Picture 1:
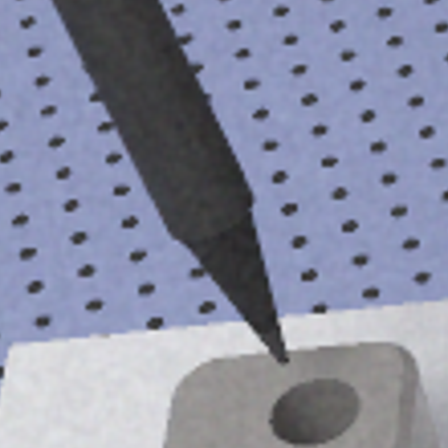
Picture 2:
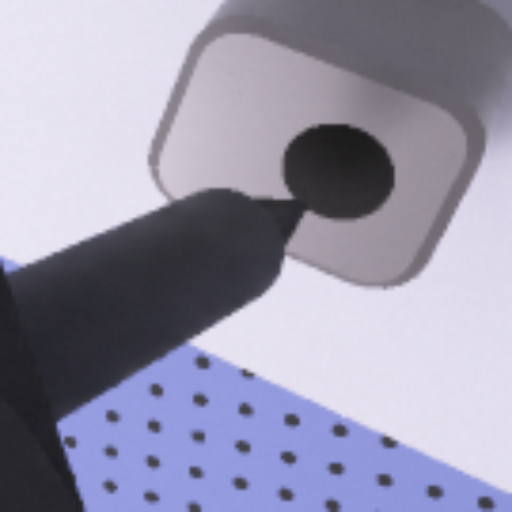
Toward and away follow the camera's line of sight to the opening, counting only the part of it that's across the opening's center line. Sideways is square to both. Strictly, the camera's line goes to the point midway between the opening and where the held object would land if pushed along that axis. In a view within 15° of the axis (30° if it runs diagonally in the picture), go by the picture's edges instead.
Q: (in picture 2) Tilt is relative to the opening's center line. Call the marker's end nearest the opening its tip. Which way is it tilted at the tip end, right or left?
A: right
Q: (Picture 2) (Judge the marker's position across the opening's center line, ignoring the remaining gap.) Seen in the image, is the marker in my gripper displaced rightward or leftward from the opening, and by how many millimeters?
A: Leftward, 2 mm
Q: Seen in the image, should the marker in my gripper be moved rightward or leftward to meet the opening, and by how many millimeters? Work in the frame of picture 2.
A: Rightward, 2 mm
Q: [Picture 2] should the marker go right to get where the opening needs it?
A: yes
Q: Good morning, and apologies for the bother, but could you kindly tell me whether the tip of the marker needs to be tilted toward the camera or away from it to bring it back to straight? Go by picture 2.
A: Toward
